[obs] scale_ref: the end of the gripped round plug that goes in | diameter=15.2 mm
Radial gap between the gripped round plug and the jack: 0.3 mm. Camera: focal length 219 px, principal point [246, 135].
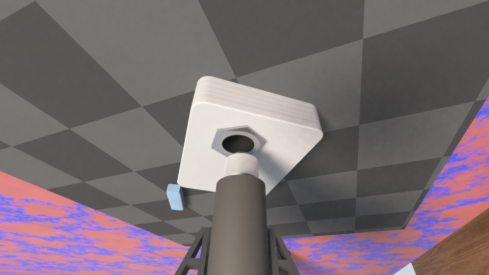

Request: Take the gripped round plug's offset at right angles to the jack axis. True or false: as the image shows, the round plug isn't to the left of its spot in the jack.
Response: True
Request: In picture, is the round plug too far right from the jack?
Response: Yes
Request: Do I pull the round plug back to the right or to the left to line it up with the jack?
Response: left
